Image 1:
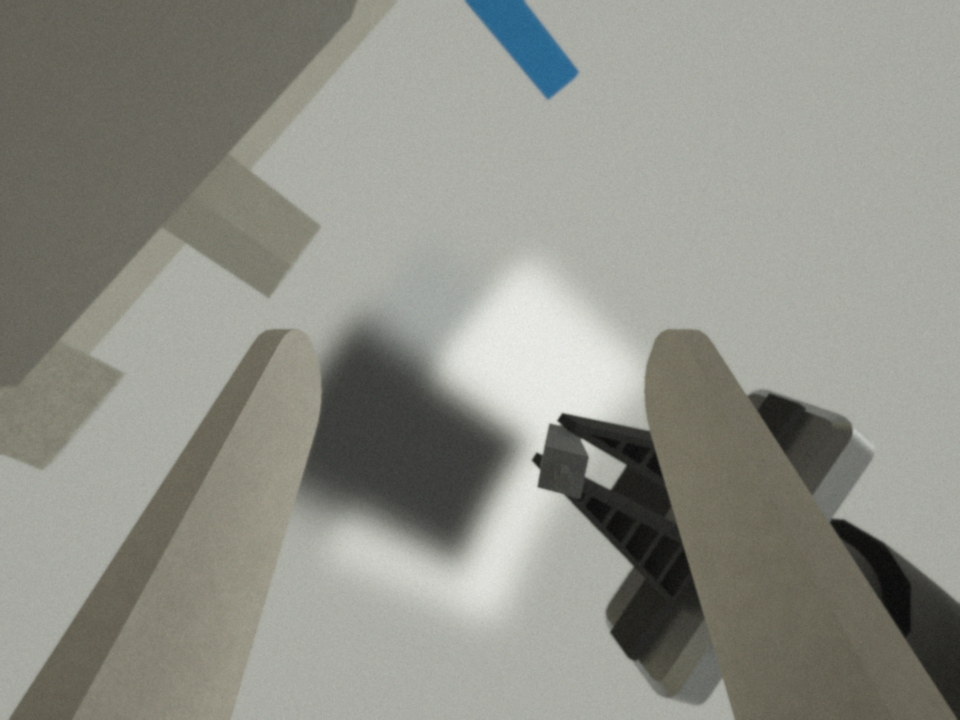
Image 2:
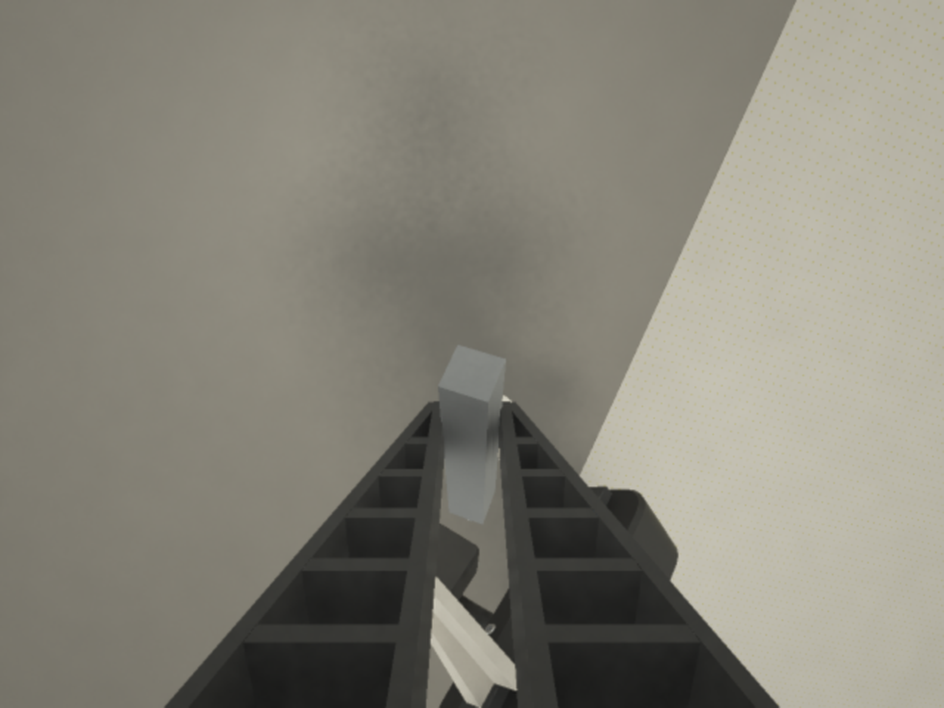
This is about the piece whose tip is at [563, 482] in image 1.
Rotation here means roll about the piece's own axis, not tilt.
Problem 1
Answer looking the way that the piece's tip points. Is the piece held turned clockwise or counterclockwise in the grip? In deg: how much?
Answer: 20° clockwise
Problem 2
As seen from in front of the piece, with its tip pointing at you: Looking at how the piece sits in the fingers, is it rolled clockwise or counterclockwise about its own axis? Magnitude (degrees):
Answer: 20° counterclockwise
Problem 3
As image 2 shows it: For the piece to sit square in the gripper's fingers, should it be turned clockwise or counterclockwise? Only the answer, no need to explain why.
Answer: counterclockwise
